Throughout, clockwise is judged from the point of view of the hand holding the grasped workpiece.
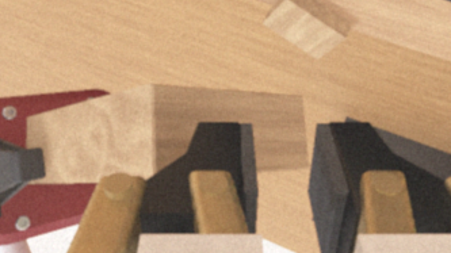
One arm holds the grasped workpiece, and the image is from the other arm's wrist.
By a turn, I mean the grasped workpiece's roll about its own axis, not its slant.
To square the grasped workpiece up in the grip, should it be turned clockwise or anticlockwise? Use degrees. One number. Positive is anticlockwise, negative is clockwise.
-8
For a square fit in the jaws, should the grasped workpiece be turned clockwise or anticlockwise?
clockwise
